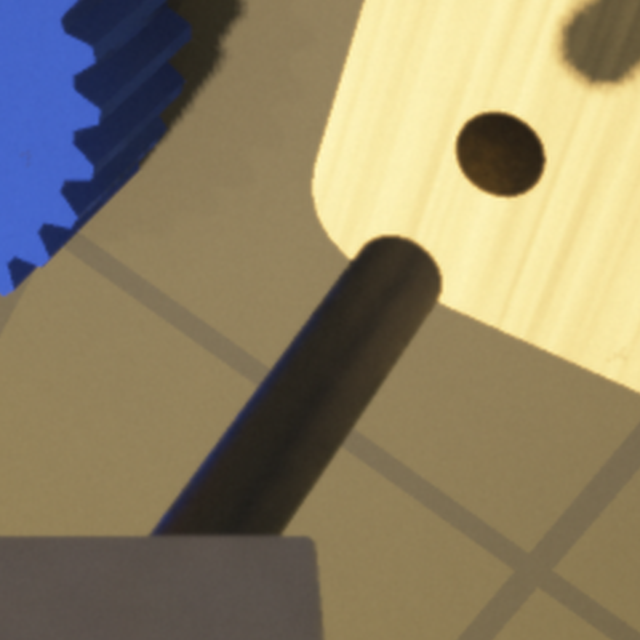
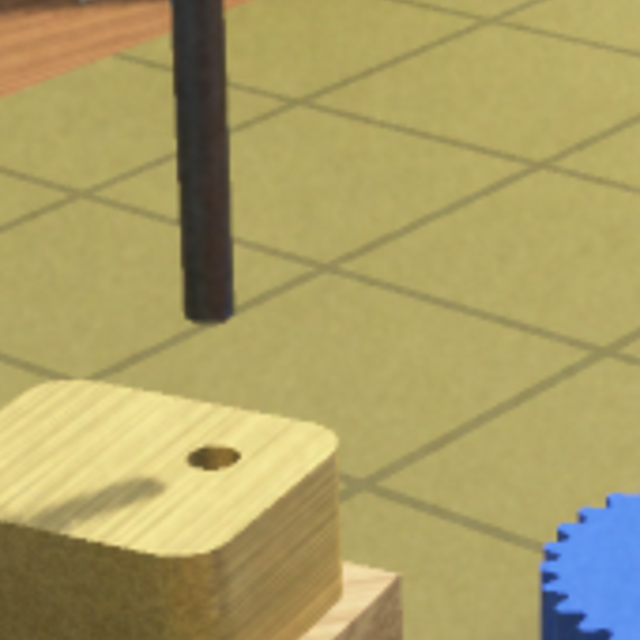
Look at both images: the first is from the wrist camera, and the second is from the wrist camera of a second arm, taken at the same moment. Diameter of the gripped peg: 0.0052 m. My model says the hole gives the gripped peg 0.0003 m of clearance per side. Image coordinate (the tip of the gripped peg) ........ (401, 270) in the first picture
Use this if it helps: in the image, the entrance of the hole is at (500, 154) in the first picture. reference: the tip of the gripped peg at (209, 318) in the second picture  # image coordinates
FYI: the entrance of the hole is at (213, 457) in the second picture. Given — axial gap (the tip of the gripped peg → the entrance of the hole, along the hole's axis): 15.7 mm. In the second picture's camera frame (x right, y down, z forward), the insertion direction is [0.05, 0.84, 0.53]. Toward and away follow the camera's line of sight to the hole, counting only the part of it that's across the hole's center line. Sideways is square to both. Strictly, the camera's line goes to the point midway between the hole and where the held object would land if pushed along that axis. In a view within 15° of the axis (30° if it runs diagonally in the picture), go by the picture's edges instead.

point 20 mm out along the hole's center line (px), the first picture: (383, 309)
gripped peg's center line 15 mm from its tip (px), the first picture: (298, 417)
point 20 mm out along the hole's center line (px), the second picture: (202, 278)
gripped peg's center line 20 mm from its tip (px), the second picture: (202, 126)
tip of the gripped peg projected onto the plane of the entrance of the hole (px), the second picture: (218, 458)
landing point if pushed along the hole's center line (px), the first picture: (492, 152)
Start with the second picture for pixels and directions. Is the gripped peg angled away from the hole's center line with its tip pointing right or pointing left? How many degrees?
1° left
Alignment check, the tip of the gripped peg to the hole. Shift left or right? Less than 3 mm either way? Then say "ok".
ok
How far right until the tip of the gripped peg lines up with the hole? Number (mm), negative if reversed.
0
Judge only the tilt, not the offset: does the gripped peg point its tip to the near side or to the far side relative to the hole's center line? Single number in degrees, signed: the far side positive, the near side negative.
-3
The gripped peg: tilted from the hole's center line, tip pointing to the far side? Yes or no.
no
